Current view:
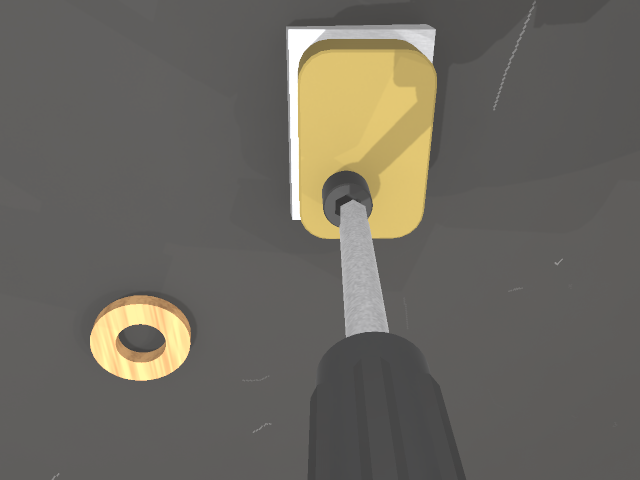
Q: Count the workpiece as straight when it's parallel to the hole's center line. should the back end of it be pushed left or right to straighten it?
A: right
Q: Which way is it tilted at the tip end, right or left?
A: right
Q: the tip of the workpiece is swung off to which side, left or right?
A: right
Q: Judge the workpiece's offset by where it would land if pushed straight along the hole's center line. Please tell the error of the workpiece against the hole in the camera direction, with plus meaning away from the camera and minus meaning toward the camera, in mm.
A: -2.5 mm
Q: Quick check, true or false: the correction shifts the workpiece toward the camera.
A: False
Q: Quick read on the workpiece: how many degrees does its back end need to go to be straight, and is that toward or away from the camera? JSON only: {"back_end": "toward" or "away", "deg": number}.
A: {"back_end": "away", "deg": 3}
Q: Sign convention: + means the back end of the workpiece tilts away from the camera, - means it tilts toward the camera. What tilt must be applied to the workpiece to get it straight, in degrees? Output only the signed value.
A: +3
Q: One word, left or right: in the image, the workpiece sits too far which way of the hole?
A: right
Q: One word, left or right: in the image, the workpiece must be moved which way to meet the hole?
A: left
